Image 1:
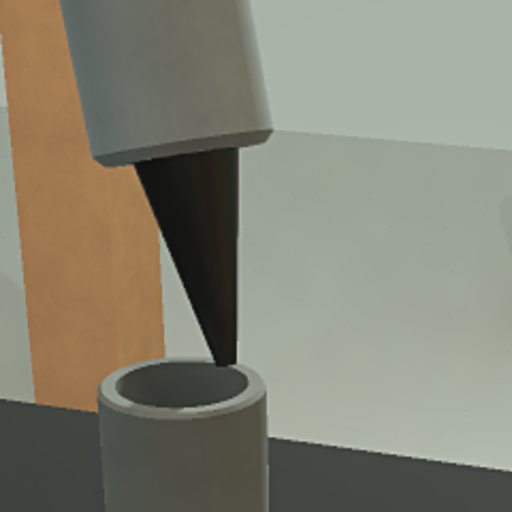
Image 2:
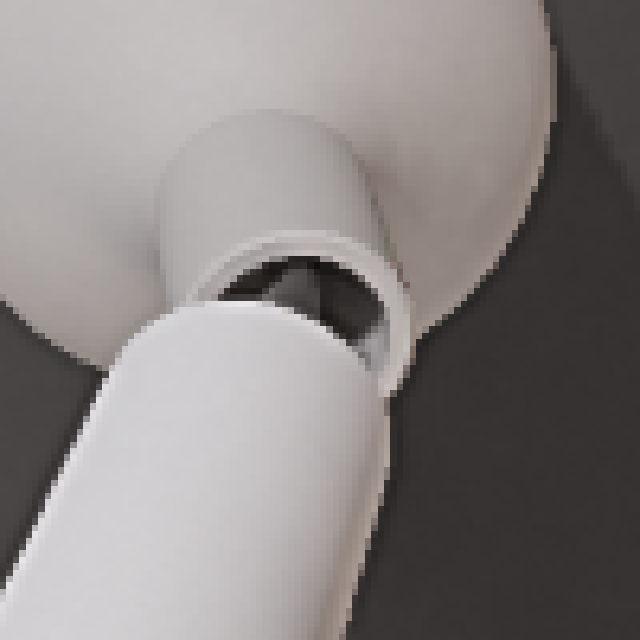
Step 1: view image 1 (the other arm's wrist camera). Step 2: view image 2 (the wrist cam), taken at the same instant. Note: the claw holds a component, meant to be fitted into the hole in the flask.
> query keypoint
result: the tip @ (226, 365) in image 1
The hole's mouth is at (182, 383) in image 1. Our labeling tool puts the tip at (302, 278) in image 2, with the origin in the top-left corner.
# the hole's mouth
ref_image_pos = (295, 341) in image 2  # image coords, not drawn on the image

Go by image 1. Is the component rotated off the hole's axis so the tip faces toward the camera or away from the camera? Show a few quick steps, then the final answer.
If it were straight, the component would be seen about 70° from end-on
It's seen about 83° from end-on
Its rear end leans 83 - 70 = 13° away from the camera, so its tip points toward the camera
=> Toward
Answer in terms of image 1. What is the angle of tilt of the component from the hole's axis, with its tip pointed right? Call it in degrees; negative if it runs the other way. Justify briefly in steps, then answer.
Tip at (226, 365)
20 mm back along its center line: (184, 147)
If it were straight, that would be at (219, 149)
The difference has a component of 34.6 px left
At about 11.47 px/mm, that's 34.6 / 11.47 = 3.0 mm
Its rear end leans asin(3.0 / 20) = 9° that way, so its tip points right
=> 9
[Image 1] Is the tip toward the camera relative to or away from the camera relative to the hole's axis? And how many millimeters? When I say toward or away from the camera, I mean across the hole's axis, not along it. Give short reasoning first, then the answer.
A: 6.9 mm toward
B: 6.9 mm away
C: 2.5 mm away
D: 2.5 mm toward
Image 1: tip at (226, 365), hole at (182, 383)
Image 2: tip at (302, 278), hole at (295, 341)
Let g be the gap along the axis, d the offset away from image 1's camera, and s the offset to the right in image 1
s ≈ 4.1 mm
In image 1 it looks 1.6 mm out along the axis: 0.94 g + 0.35 d - 0.01 s = 1.6
In image 2 it looks -3.7 mm out along the axis: 0.46 g - 0.65 d - 0.6 s = -3.7
Solving: g = 0.8 mm, d = 2.5 mm
=> C
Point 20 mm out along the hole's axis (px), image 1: (172, 163)
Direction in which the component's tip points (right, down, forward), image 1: [0.16, 0.97, 0.21]
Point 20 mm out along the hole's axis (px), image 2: (335, 500)
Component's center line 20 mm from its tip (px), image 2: (245, 429)
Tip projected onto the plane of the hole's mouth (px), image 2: (300, 273)
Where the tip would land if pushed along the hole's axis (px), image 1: (227, 372)
